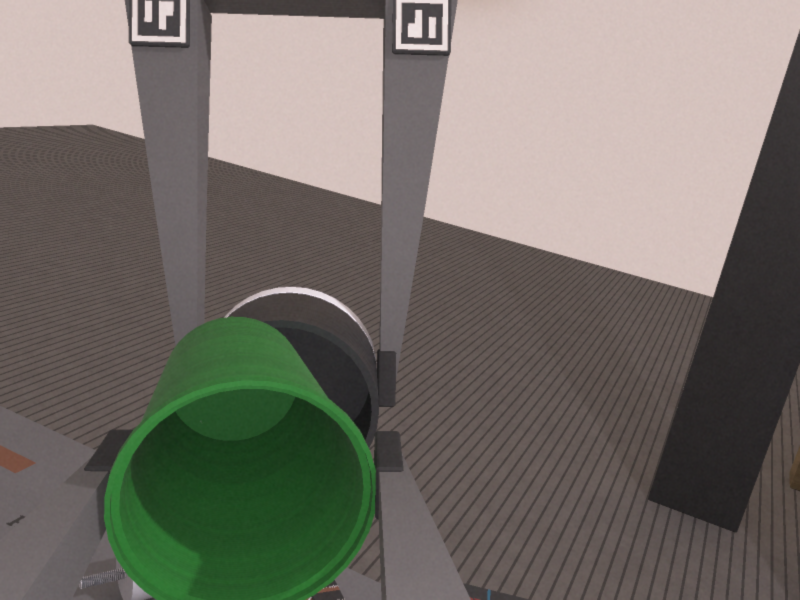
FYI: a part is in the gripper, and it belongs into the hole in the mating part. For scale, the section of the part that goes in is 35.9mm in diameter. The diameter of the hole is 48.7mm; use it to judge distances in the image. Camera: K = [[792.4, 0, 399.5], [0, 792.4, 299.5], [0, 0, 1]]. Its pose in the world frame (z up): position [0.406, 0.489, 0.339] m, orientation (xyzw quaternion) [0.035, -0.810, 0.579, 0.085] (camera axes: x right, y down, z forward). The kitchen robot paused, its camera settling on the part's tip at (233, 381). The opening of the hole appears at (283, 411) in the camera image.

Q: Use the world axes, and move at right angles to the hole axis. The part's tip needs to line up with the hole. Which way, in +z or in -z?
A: -z

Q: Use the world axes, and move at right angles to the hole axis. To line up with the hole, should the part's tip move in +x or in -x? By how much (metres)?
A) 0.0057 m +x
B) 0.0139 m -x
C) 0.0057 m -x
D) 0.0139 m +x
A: B

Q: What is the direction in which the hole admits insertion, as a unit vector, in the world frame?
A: [0.00, -1.00, -0.04]

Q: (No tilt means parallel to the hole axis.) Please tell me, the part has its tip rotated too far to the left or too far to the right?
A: Too far to the left.

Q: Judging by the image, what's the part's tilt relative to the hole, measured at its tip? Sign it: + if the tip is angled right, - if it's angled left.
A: -10°

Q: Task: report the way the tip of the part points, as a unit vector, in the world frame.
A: [0.18, -0.98, -0.07]

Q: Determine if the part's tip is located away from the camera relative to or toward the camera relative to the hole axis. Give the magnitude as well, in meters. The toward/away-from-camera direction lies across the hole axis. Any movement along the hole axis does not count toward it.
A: toward, 0.0063 m

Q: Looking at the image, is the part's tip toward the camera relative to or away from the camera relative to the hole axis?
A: toward
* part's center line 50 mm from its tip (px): (243, 473)
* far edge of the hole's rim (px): (259, 486)
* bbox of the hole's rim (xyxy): [193, 328, 371, 489]
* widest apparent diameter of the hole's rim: 178 px
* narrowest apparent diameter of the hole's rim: 161 px
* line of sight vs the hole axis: 25°
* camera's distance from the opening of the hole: 22.2 cm
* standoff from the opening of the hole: 0.0035 m
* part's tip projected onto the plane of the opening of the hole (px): (235, 376)
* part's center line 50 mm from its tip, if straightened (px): (196, 475)
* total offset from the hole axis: 0.0162 m
